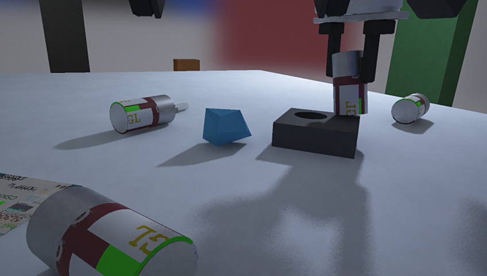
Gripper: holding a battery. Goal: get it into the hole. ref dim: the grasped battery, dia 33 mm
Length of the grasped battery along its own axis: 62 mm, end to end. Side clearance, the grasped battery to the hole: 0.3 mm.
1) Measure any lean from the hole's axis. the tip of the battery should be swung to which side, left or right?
left

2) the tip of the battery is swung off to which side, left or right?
right

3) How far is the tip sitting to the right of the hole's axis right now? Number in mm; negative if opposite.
39

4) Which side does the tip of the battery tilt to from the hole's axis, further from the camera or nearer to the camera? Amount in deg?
nearer, 9°

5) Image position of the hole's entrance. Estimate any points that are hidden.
(310, 115)

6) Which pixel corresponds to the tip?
(350, 114)

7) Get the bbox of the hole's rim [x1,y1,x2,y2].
[294, 111, 327, 119]

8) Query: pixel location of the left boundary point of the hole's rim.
(294, 113)

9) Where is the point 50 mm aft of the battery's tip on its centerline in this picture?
(349, 64)

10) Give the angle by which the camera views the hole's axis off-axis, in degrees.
77°

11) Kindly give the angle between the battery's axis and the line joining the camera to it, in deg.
87°

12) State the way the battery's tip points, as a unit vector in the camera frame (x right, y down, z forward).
[0.06, 0.99, 0.12]

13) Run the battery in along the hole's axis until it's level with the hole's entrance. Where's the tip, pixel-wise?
(349, 117)

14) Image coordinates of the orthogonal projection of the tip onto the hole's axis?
(311, 112)
